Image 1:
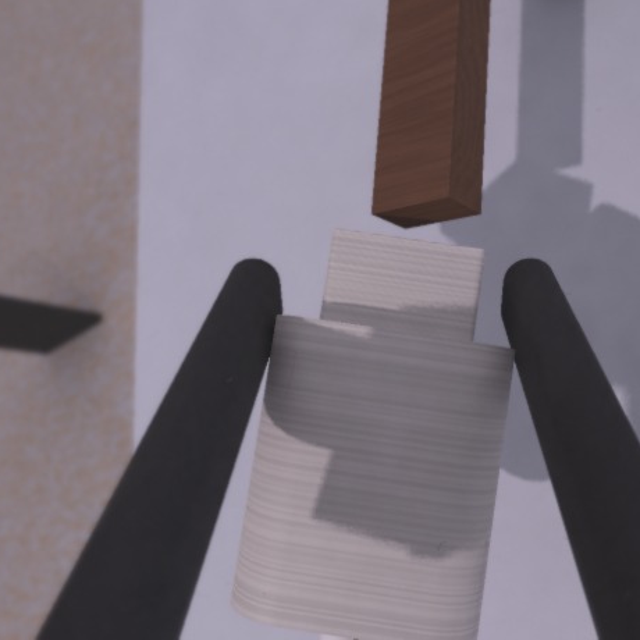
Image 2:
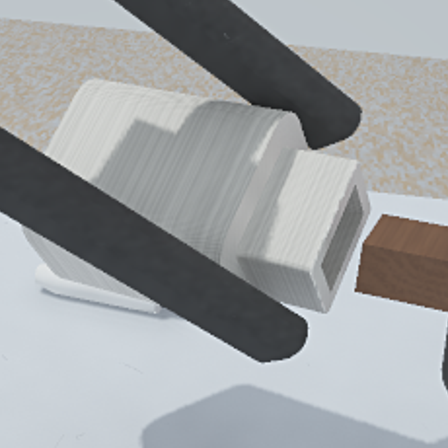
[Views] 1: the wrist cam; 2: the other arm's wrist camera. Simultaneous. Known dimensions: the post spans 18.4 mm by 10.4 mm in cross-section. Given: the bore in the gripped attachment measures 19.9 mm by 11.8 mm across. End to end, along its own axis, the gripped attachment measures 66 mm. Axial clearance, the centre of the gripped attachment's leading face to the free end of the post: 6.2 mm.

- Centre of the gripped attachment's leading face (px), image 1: (409, 247)
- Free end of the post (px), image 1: (425, 214)
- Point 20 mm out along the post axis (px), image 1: (418, 317)
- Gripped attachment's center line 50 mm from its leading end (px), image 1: (370, 512)
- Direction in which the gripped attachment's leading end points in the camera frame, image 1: [0.15, -0.99, 0.08]
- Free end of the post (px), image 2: (368, 251)
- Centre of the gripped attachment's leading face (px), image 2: (343, 239)
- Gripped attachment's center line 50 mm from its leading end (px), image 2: (137, 193)
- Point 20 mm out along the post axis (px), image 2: (274, 232)
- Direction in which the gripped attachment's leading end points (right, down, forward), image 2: [0.86, 0.26, -0.44]
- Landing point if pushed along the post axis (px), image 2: (372, 245)
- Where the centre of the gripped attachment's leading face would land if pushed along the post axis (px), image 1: (411, 216)
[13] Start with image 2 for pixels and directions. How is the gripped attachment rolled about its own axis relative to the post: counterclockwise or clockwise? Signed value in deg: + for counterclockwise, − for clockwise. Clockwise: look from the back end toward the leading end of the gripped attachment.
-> -40
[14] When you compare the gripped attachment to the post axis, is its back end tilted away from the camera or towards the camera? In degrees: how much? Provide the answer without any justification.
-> Away, 8 deg
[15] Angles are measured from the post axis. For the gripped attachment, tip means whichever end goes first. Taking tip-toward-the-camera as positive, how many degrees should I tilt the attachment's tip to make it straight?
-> -8 degrees
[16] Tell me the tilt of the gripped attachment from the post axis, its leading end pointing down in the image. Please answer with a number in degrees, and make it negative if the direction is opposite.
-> 1
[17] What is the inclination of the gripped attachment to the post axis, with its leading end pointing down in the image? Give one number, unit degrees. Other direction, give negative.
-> 1
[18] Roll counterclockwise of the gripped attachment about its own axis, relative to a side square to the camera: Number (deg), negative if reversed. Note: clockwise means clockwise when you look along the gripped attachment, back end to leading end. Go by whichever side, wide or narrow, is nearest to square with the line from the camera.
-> 27
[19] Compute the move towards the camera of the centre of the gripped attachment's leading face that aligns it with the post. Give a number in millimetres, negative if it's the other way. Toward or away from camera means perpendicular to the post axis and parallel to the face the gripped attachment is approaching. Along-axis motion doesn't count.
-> 2.8
